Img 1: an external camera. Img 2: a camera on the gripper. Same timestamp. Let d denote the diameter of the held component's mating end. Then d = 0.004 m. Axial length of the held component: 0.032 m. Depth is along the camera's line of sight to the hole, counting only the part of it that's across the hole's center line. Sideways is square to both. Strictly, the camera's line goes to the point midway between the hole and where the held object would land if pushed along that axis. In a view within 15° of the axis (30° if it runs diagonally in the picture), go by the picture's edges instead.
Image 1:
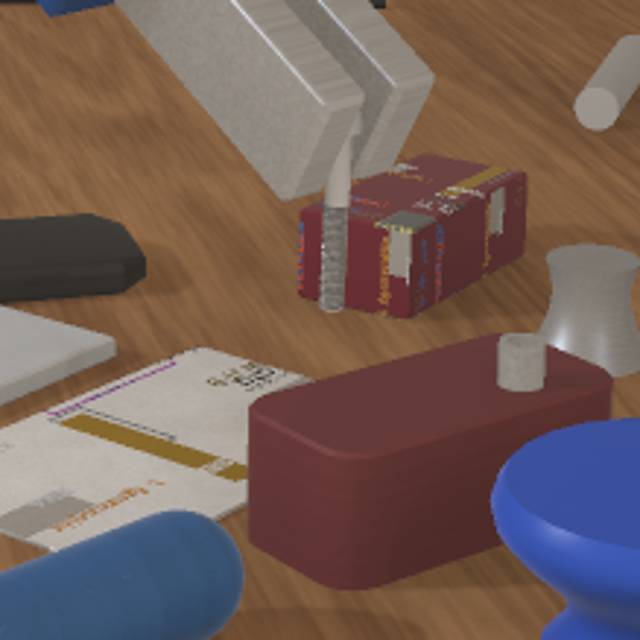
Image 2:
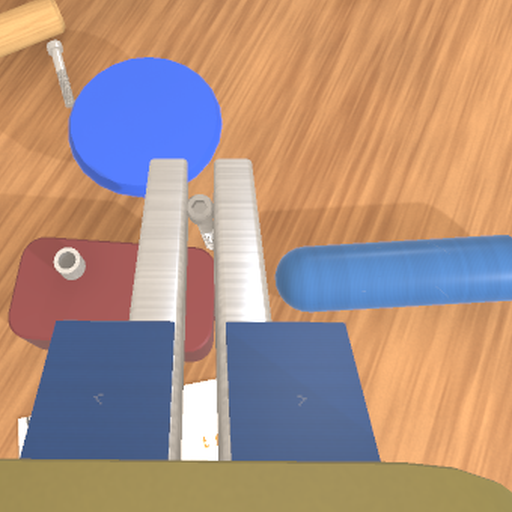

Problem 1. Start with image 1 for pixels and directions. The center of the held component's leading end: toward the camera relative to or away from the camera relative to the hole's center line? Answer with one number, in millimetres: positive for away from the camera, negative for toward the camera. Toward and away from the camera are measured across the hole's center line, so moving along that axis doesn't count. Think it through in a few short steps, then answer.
Image 1: tip at (331,308), hole at (522,340)
Image 2: tip at (212,243), hole at (66,260)
Let g be the gap along the axis, d the offset away from image 1's camera, and s the offset to the right in image 1
s ≈ -30.8 mm
In image 1 it looks 3.7 mm out along the axis: 0.94 g + 0.35 d + 0.01 s = 3.7
In image 2 it looks 31.7 mm across the axis (right is positive): -1.0 d - 0.03 s = 31.7
Solving: g = 15.7 mm, d = -30.8 mm
So: -30.8
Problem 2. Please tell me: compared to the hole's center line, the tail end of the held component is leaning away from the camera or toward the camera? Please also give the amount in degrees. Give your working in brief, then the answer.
Tip at (331,308)
20 mm back along its center line: (337,181)
If it were straight, that would be at (334,184)
The difference has a component of 3.2 px away from the camera
At about 1.93 px/mm, that's 3.2 / 1.93 = 1.7 mm
Its tail end leans asin(1.7 / 20) = 5° that way, so its tip points toward the camera
So: away, 5 deg
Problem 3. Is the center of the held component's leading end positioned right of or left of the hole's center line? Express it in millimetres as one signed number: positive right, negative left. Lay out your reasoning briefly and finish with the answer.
Tip at (331,308), hole at (522,340)
Gap along the axis ≈ 15.7 mm
Pushed straight in, it lands at (329,403)
Its miss has a component of 190.6 px left
Scale that way ≈ 6.19 px/mm
Offset = 190.6 / 6.19 = 30.8 mm
So: -30.8
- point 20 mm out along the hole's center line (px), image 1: (527,226)
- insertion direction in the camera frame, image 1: [-0.04, 0.96, 0.26]
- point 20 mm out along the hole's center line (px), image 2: (49,239)
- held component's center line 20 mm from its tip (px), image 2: (204,221)
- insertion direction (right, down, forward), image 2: [0.04, 0.48, 0.87]
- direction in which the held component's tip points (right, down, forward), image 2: [0.12, 0.44, 0.89]
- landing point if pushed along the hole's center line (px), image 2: (213,259)
